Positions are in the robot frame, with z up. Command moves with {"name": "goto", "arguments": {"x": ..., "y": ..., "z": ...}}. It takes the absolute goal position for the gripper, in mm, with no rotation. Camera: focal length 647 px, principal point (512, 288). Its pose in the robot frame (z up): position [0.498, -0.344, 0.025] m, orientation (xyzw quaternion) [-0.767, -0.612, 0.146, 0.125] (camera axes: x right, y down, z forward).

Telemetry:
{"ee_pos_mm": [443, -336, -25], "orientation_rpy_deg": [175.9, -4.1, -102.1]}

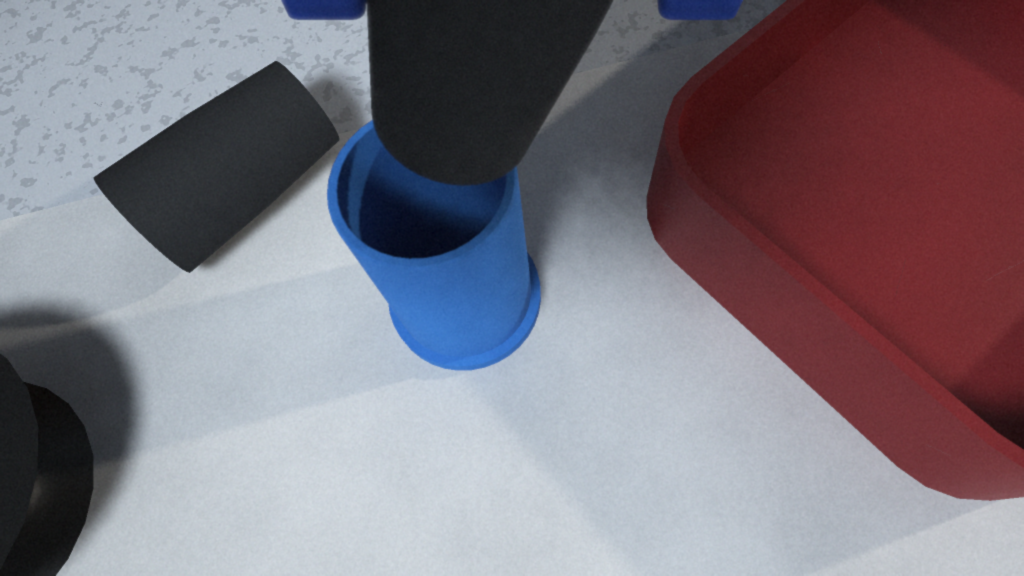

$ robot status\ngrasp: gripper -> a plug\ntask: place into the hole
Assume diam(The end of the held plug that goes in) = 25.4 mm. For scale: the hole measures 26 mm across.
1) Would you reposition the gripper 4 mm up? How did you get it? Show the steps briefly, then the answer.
Now at [443, -336, -25]
Move by [0, 0, 4]
x: 443 + 0 = 443
y: -336 + 0 = -336
z: -25 + 4 = -21
Final answer: {"name": "goto", "arguments": {"x": 443, "y": -336, "z": -21}}
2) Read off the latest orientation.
[175.9, -4.1, -102.1]
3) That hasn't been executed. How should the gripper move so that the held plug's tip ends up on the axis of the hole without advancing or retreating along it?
{"name": "goto", "arguments": {"x": 444, "y": -343, "z": -25}}
